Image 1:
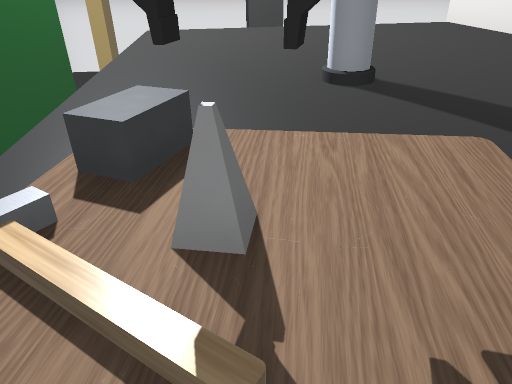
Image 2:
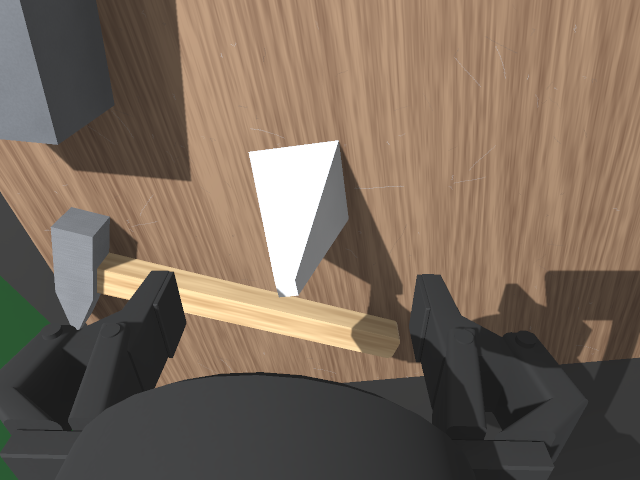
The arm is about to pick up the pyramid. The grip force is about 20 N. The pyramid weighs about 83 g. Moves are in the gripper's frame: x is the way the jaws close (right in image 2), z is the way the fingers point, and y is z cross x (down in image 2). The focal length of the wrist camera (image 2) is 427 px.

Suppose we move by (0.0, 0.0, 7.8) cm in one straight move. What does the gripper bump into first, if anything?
Nothing

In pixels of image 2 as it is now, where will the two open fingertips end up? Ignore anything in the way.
(229, 187) and (386, 188)
